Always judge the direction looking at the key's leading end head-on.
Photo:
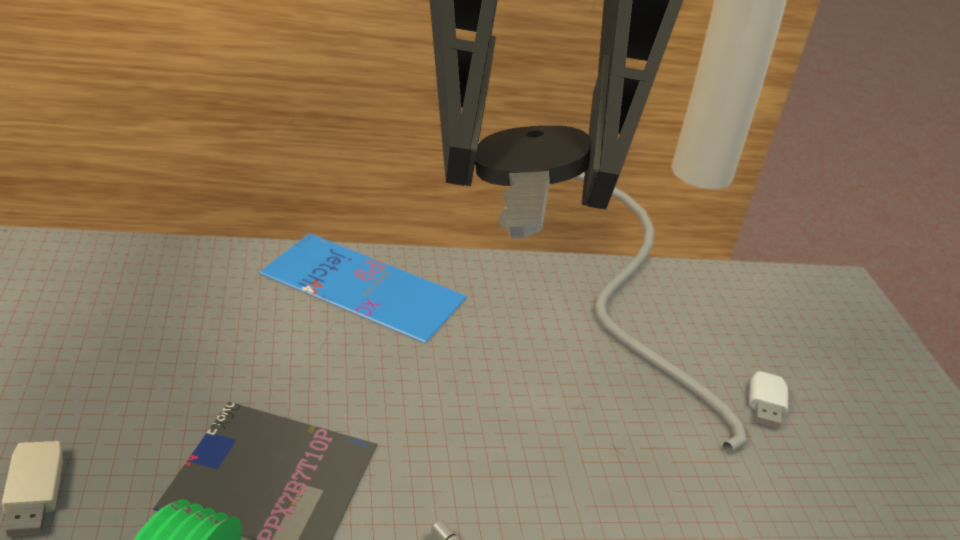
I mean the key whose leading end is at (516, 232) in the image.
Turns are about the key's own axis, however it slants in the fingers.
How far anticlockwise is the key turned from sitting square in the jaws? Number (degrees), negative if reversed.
+14.9
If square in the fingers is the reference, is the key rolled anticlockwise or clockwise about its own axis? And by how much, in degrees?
14.9° anticlockwise
